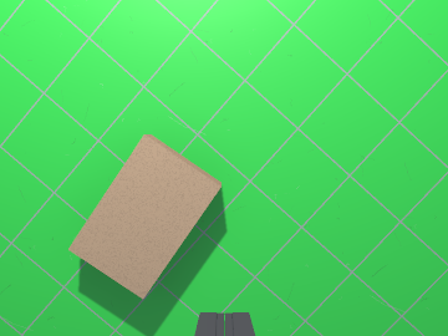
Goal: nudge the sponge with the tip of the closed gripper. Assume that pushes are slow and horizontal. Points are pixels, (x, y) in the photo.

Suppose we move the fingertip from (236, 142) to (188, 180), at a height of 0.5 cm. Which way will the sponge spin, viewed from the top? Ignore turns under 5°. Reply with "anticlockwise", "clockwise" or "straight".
straight

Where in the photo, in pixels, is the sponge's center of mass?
(147, 214)
